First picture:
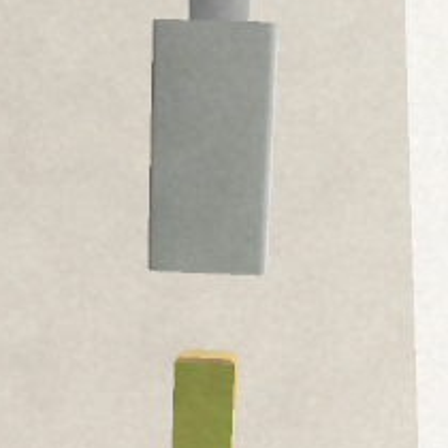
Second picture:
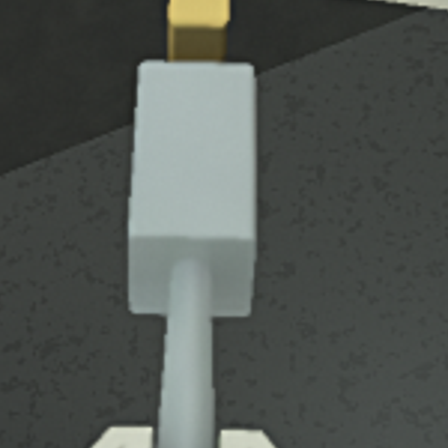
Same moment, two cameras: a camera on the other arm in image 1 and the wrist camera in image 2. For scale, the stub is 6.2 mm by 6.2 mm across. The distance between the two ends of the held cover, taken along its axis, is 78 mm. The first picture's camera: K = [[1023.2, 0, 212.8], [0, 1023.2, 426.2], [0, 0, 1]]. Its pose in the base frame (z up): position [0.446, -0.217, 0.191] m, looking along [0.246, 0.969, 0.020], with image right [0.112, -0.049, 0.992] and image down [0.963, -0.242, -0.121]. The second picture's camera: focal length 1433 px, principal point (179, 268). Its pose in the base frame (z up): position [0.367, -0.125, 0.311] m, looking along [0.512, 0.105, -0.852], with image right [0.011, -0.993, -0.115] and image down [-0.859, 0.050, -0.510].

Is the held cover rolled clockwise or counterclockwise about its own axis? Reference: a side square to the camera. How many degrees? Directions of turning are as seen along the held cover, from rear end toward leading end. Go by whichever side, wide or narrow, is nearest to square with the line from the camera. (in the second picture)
0°
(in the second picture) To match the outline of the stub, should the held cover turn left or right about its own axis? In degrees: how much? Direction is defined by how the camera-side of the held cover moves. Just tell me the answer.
0°
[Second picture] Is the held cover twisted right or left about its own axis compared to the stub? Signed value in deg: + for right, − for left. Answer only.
0
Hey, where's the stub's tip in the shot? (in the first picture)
(207, 353)
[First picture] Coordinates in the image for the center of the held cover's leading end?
(210, 268)
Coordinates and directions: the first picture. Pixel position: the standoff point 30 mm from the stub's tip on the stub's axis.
(217, 47)
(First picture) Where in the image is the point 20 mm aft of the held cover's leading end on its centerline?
(217, 61)
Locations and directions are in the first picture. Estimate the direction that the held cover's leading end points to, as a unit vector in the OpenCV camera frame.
[-0.04, 0.97, 0.24]
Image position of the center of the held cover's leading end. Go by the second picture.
(195, 102)
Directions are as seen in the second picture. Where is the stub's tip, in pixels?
(197, 44)
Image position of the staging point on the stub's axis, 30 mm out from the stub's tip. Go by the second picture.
(191, 263)
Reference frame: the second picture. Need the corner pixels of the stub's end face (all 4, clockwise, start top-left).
(173, 25), (223, 26), (221, 63), (172, 62)
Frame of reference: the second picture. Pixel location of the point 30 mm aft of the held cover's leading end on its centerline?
(188, 339)
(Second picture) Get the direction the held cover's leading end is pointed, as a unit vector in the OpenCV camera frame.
[0.03, -0.77, 0.63]
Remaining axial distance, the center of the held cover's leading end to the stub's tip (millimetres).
9 mm
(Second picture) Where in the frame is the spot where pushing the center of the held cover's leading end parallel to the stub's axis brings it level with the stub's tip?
(197, 44)
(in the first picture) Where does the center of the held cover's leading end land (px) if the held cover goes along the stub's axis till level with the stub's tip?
(207, 353)
